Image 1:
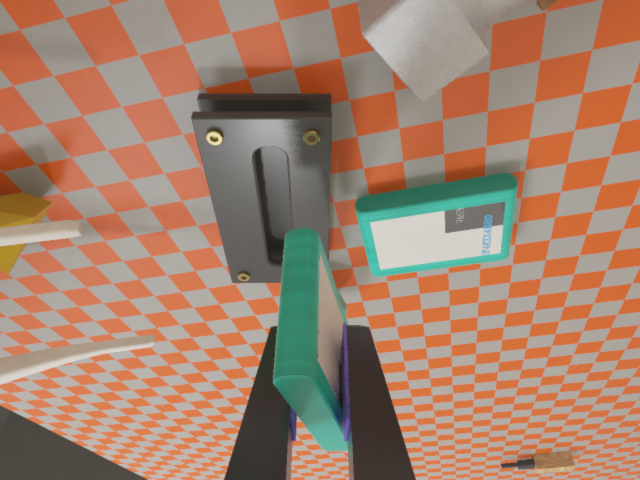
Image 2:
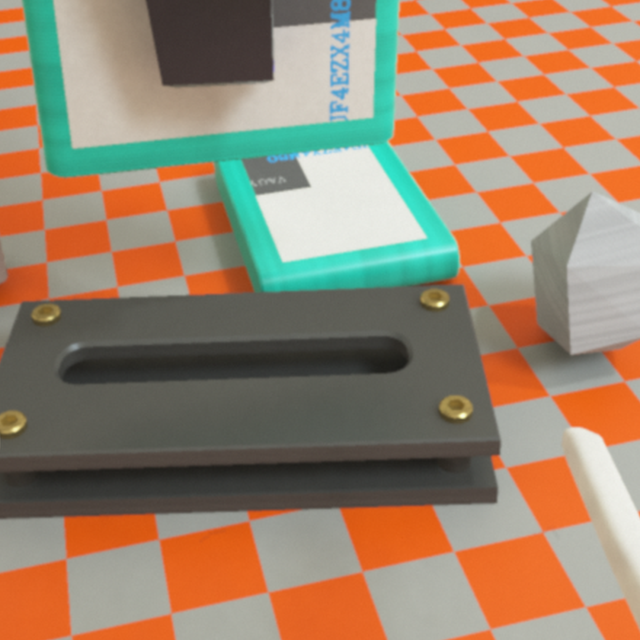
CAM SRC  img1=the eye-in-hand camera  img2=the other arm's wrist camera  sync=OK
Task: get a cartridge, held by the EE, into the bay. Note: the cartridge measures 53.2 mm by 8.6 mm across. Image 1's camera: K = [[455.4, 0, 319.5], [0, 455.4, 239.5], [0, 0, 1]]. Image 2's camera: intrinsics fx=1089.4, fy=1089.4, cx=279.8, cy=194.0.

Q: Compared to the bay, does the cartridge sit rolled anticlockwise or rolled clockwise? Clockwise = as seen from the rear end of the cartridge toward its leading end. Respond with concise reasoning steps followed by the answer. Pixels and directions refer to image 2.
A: Across its leading end, its midline runs from [49, 167] to [387, 131]
Matched to the bay, that would run from [52, 150] to [393, 147]
So it's rolled about 12° anticlockwise
Answer: Anticlockwise
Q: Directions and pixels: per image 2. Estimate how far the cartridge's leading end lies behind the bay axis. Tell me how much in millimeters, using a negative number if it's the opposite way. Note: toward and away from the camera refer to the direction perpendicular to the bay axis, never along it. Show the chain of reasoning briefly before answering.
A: Image 2: leading end at [223, 148], bay at [232, 356]
Image 1: leading end at [321, 287], bay at [276, 215]
Let g be the gap along the axis, d the offset away from image 2's camera, and s the offset to the right in image 2
s ≈ 1.5 mm
In image 2 it looks 31.4 mm out along the axis: 0.79 g + 0.62 d = 31.4
In image 1 it looks 14.5 mm across the axis (right is positive): 0.97 d + 0.23 s = 14.5
Solving: g = 28.3 mm, d = 14.6 mm
Answer: 14.6
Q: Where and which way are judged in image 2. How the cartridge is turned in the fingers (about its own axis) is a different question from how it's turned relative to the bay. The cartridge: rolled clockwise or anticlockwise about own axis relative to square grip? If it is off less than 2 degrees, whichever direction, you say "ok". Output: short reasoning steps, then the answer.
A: Across its leading end, its midline runs from [49, 167] to [387, 131]
Square in the fingers, that would run from [52, 150] to [393, 147]
So it's rolled about 12° anticlockwise
Answer: Anticlockwise
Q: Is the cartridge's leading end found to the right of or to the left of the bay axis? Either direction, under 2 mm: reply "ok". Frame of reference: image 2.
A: ok
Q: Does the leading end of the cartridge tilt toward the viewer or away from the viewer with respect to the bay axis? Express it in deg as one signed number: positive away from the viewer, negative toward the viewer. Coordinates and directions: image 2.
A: 1
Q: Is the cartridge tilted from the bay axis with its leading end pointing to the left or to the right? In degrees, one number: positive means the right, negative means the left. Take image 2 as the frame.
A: -2
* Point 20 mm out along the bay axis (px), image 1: [271, 263]
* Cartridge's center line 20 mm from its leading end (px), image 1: [320, 352]
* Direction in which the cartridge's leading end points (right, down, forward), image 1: [0.02, -0.78, 0.63]
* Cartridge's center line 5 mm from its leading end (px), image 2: [221, 119]
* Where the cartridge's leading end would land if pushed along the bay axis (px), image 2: [236, 301]
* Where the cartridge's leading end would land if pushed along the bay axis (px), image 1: [321, 215]
